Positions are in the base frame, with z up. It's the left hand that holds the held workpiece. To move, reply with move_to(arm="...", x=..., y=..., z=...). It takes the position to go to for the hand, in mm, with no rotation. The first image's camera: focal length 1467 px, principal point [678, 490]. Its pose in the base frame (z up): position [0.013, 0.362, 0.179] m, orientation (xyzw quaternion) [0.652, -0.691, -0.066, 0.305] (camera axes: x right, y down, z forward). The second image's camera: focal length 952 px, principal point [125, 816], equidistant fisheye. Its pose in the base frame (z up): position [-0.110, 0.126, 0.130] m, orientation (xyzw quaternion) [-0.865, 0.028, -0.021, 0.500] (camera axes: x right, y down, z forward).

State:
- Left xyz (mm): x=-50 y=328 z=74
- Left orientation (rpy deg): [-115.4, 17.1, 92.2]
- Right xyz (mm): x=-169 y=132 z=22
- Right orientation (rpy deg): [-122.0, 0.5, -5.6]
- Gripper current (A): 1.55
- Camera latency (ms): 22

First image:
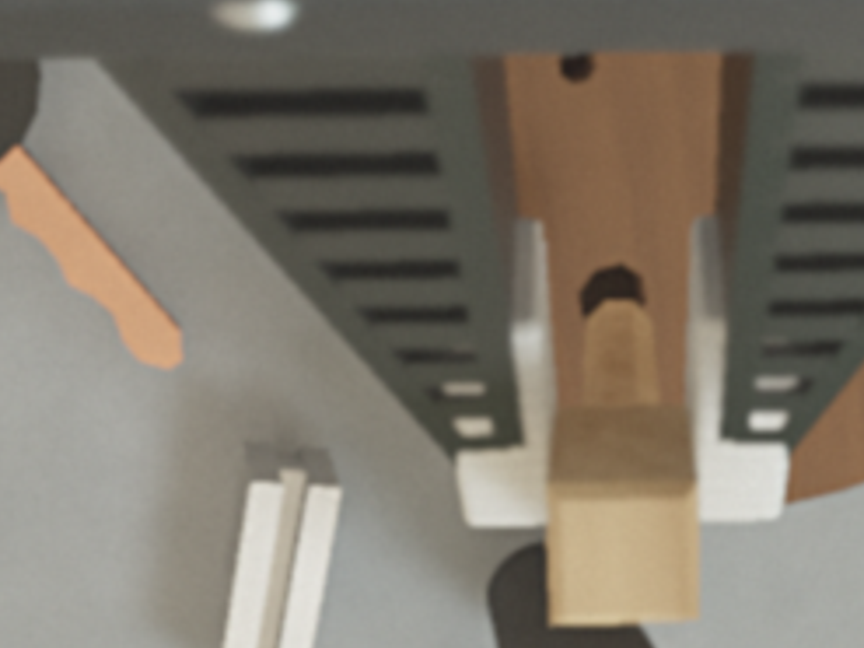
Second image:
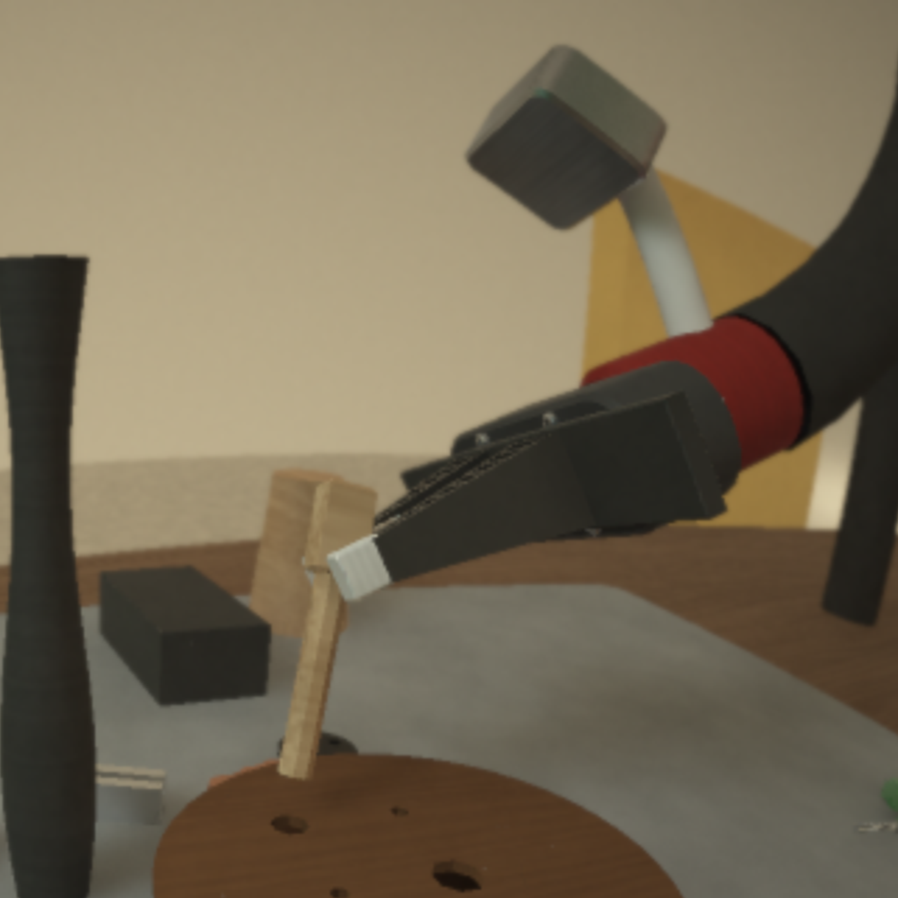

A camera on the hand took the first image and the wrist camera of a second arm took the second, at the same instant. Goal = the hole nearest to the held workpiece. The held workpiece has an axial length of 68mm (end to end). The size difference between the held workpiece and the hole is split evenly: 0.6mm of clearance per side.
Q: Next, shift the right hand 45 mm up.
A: move_to(arm="right", x=-169, y=132, z=67)
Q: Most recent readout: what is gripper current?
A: 1.55 A
